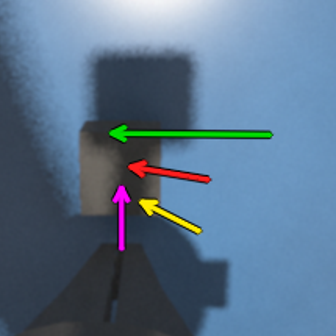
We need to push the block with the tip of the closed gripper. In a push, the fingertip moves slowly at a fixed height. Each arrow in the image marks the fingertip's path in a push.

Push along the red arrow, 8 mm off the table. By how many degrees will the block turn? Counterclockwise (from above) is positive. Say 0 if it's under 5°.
0
